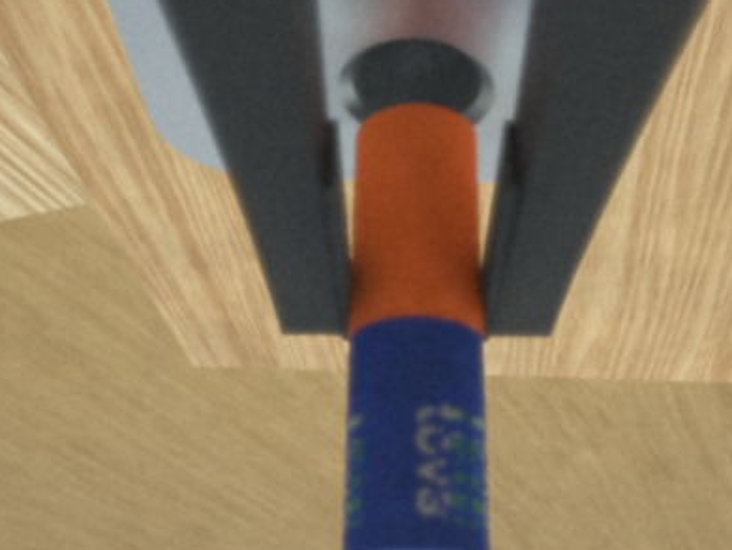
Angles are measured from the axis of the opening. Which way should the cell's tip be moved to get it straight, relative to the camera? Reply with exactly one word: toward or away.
away
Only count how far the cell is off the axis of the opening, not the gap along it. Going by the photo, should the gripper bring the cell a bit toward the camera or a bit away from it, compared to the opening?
A bit toward the camera, 3.1 mm.
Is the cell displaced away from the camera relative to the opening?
Yes
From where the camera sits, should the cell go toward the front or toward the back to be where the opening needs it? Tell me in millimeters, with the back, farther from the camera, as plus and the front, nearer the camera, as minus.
-3.1 mm
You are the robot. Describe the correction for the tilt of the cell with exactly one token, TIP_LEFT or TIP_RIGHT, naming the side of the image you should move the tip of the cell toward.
TIP_RIGHT
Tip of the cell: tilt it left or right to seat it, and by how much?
Right by 4°
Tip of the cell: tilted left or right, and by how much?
Left by 4°
